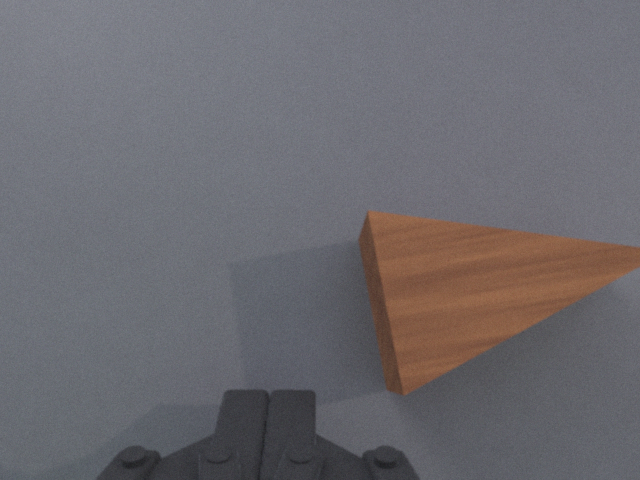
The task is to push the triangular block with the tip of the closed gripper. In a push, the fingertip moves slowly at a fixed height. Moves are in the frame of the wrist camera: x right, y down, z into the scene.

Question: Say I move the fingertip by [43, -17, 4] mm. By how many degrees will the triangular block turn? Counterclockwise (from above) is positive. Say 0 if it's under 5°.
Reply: 52

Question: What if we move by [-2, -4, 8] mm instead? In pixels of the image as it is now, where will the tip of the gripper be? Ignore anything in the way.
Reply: [262, 392]
